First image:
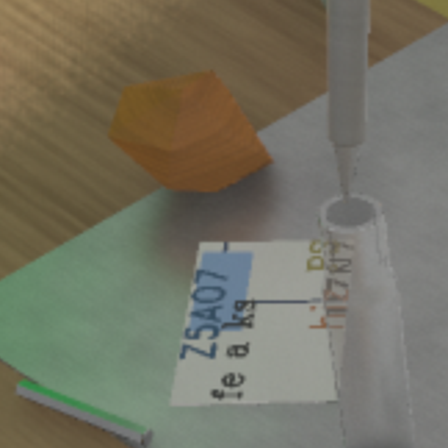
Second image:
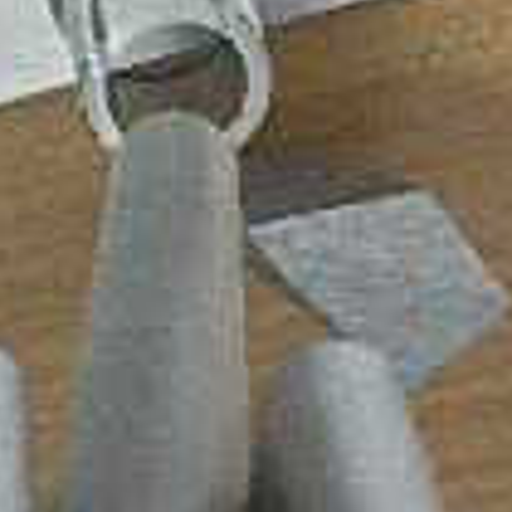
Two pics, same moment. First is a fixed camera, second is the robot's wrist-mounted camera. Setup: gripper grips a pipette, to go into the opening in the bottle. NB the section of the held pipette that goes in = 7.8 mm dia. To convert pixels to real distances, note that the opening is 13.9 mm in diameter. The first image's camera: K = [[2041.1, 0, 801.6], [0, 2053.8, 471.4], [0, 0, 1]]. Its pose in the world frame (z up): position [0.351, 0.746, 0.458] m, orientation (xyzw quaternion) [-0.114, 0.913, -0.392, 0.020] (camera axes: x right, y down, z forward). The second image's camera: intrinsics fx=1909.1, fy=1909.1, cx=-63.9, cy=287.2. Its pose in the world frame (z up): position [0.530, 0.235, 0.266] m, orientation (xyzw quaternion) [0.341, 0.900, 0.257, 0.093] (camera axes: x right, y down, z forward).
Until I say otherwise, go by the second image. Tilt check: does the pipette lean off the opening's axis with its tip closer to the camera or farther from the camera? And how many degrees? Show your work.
Tip at (179, 111)
50 mm back along its center line: (165, 296)
If it were straight, that would be at (259, 419)
The difference has a component of 130.2 px closer to the camera
At about 11.53 px/mm, that's 130.2 / 11.53 = 11.3 mm
Its tail end leans asin(11.3 / 50) = 13° that way, so its tip points farther from the camera
Answer: farther, 13 degrees
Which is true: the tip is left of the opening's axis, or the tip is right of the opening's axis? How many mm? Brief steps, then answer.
Tip at (179, 111), opening at (176, 88)
Gap along the axis ≈ 3.3 mm
Pushed straight in, it lands at (175, 95)
Its miss has a component of 3.0 px left
Scale that way ≈ 10.52 px/mm
Offset = 3.0 / 10.52 = 0.3 mm
Answer: left, 0.3 mm
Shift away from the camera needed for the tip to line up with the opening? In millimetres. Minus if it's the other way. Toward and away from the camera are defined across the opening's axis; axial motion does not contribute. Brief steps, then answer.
The second image: tip at (179, 111), opening at (176, 88)
The first image: tip at (346, 203), opening at (350, 212)
Let g be the gap along the axis, d the offset away from the second image's camera, and s the offset to the right in the second image
s ≈ -0.3 mm
In the second image it looks 2.2 mm out along the axis: 0.45 g + 0.89 d = 2.2
In the first image it looks 2.5 mm out along the axis: 0.8 g - 0.38 d - 0.46 s = 2.5
Solving: g = 3.3 mm, d = 0.8 mm
Answer: -0.8
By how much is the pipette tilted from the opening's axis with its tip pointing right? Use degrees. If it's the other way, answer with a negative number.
5
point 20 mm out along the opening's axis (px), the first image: (343, 154)
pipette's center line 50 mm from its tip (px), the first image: (348, 34)
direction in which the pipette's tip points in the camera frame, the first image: [-0.12, 0.86, 0.50]
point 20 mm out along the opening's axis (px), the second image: (202, 188)
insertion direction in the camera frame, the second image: [-0.01, -0.53, 0.85]
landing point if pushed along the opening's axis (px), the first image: (347, 213)
